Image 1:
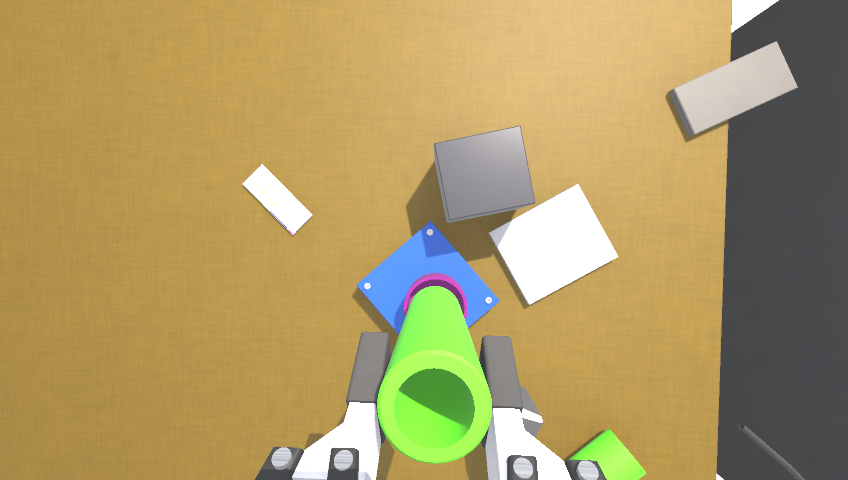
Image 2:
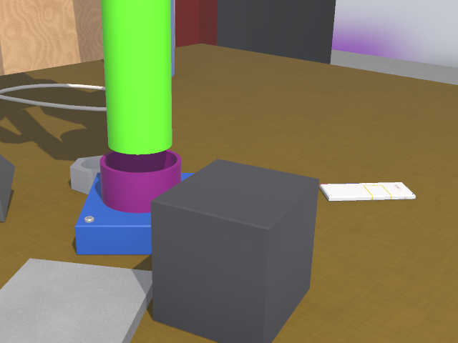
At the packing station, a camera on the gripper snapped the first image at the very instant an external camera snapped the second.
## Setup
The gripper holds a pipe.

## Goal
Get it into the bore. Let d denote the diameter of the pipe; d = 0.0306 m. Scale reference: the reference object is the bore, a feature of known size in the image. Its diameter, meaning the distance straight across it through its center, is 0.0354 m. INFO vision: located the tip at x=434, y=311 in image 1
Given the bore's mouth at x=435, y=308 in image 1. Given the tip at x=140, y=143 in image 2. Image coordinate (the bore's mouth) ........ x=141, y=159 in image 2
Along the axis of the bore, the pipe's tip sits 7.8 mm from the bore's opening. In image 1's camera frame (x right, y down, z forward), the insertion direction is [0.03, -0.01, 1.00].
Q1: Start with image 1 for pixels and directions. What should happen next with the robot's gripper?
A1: It's lined up and straight, so slide it straight in.
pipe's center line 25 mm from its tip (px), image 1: x=434, y=321
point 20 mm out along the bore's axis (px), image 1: x=435, y=314
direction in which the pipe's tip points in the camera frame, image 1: [0.03, -0.01, 1.00]
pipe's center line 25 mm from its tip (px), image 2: x=138, y=93
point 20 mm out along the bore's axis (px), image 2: x=139, y=120
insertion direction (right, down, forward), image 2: [-0.03, 0.93, 0.36]
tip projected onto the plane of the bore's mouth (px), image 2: x=140, y=158
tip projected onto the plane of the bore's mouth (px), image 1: x=434, y=309
